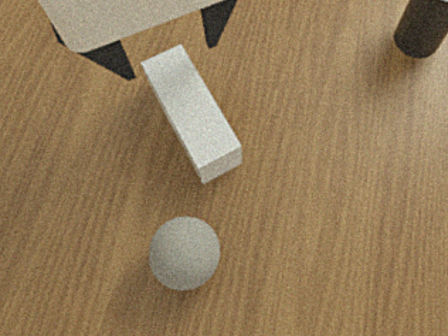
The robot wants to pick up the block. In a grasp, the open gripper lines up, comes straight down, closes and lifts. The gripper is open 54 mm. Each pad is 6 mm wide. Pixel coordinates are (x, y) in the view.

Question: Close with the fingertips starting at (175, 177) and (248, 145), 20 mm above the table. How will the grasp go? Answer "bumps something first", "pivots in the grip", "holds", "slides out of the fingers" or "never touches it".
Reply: holds
